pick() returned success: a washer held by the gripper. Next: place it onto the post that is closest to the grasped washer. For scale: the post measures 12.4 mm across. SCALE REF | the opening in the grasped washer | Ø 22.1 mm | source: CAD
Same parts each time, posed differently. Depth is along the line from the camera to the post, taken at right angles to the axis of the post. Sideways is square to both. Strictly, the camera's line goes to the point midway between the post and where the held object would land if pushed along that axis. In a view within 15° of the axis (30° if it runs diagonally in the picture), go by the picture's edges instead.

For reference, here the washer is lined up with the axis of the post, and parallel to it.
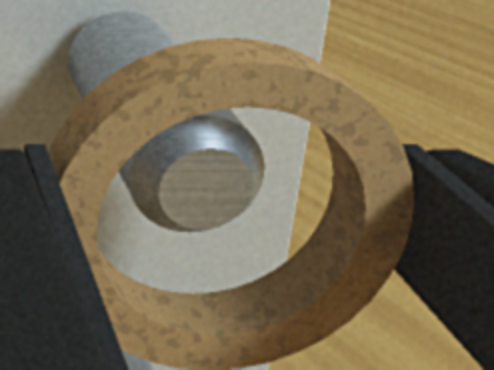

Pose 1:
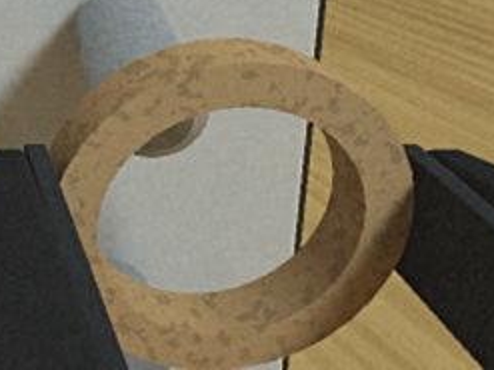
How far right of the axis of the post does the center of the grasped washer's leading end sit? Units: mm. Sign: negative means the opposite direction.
2.0
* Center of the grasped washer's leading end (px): x=206, y=190

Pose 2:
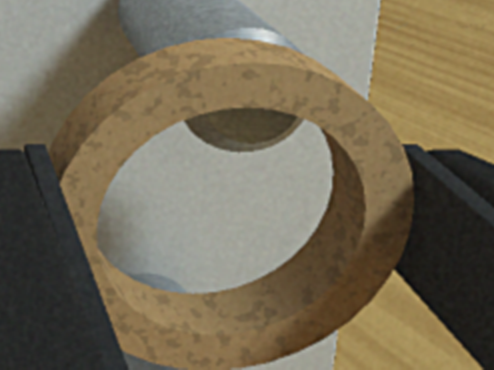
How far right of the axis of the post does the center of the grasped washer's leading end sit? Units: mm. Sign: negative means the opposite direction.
-8.1
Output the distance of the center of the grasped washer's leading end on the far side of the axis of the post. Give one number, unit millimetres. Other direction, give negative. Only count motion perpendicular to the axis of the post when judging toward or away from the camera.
2.9
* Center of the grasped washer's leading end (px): x=206, y=190

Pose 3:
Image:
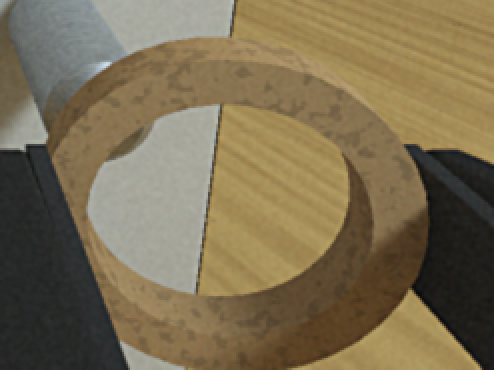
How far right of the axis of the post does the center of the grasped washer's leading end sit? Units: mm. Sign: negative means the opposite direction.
5.4
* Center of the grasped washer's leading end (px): x=211, y=190

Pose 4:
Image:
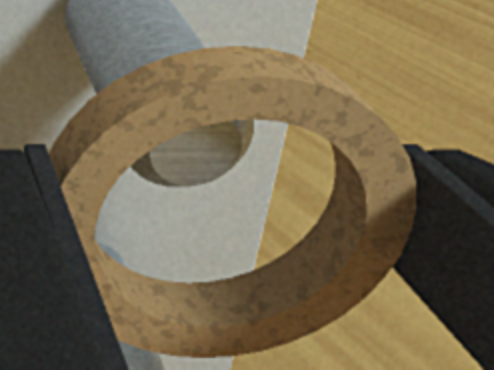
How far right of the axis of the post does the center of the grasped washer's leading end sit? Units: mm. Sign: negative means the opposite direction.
-0.9
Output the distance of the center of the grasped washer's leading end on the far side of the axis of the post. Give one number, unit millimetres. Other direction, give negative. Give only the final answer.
1.6
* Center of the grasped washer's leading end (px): x=206, y=189

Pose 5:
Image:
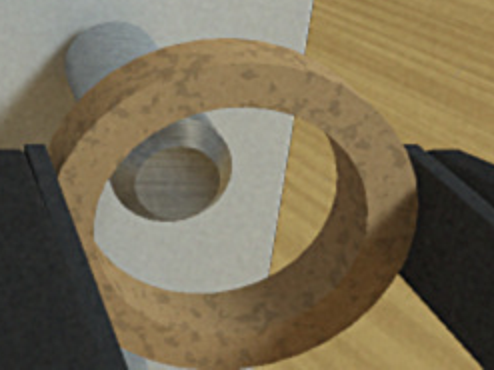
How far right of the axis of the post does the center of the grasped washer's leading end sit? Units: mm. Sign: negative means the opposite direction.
2.1
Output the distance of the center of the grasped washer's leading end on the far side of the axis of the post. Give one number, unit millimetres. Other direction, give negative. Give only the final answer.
-4.2
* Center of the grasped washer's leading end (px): x=207, y=190

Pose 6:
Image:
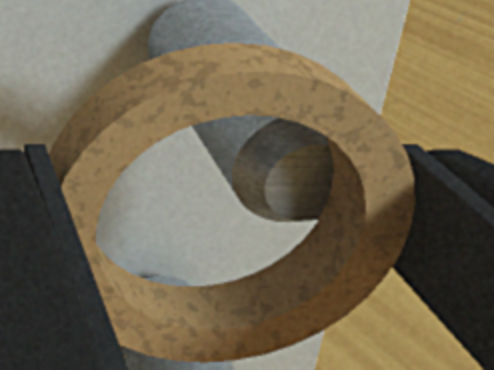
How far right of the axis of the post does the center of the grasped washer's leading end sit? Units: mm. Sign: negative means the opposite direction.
-7.9
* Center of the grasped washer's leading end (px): x=206, y=189

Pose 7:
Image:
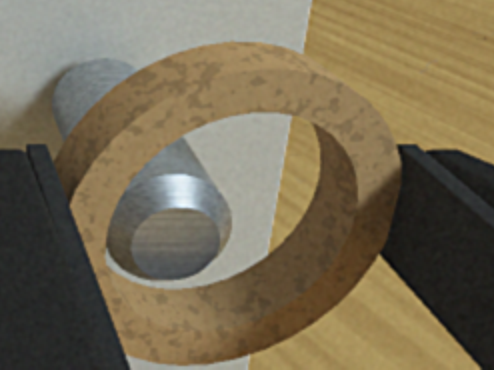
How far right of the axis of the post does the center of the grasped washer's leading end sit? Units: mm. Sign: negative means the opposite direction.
4.6
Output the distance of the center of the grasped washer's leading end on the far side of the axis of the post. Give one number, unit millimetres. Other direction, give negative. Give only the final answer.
-6.2
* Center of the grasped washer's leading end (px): x=203, y=189
